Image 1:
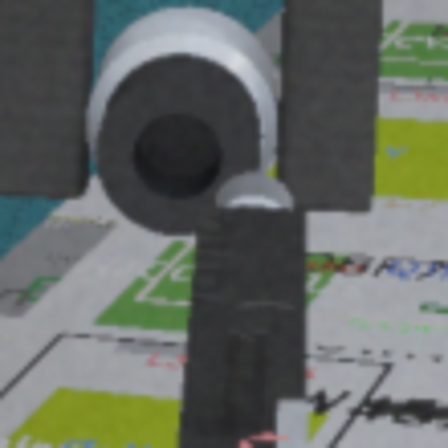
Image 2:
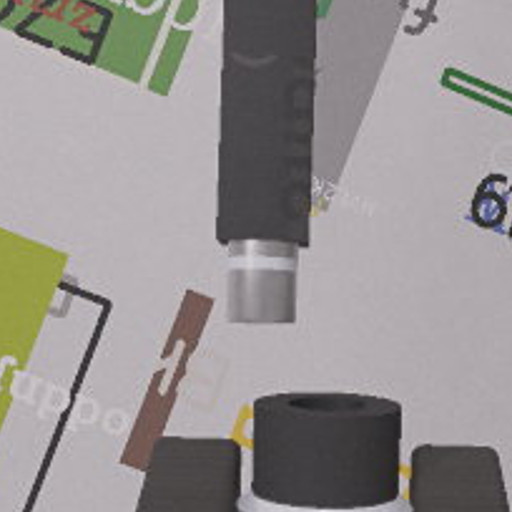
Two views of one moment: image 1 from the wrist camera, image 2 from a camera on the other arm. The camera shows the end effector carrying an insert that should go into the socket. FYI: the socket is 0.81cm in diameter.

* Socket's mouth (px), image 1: [177, 156]
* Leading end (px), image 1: [253, 208]
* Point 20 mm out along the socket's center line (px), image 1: [167, 219]
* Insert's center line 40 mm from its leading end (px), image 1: [242, 438]
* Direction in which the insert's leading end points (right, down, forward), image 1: [0.02, -0.49, 0.87]
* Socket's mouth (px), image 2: [327, 403]
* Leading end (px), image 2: [261, 322]
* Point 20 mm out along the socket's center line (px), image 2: [334, 204]
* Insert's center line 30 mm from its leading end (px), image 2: [270, 28]
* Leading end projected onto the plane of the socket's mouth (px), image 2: [259, 398]
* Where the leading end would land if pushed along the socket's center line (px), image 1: [254, 184]
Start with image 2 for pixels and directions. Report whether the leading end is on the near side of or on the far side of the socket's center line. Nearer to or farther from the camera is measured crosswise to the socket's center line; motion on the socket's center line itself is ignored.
Far side
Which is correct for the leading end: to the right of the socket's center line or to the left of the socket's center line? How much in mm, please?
Left, 7.0 mm
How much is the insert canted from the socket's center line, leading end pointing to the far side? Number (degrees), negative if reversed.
-8.8
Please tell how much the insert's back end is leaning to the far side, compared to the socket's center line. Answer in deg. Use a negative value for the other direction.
8.8
